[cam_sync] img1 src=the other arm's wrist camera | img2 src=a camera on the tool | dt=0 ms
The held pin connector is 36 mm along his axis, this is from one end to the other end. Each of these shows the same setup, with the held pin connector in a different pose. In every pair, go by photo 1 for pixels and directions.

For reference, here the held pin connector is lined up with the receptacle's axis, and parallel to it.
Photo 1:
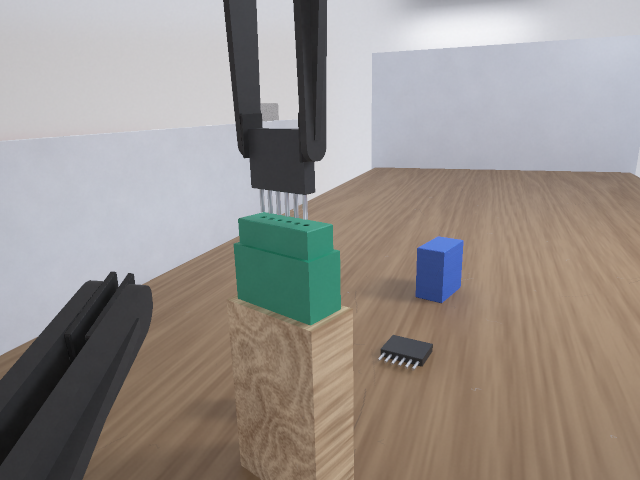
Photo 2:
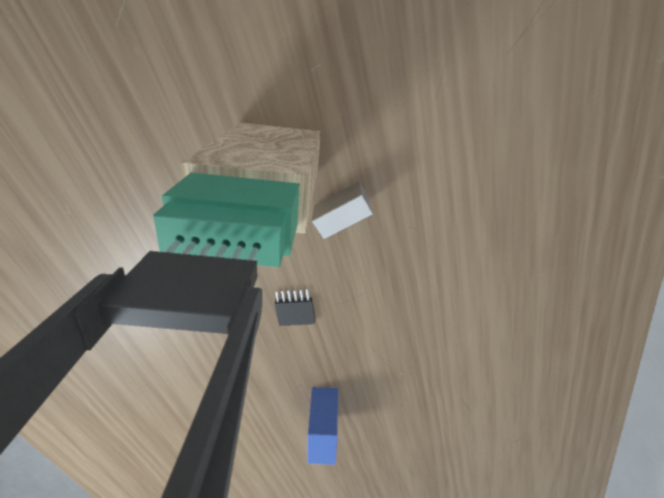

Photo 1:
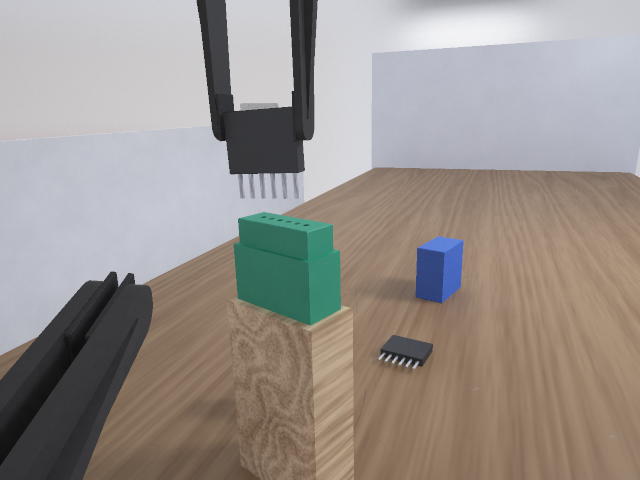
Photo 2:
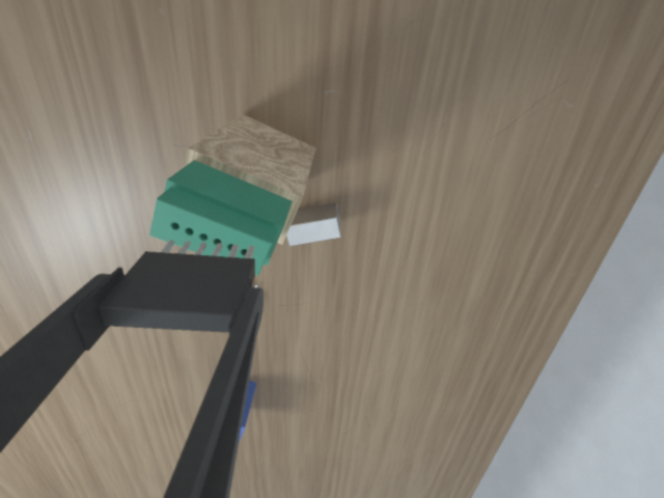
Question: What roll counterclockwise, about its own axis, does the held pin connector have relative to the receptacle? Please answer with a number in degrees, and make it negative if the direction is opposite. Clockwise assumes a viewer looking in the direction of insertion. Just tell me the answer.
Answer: 19
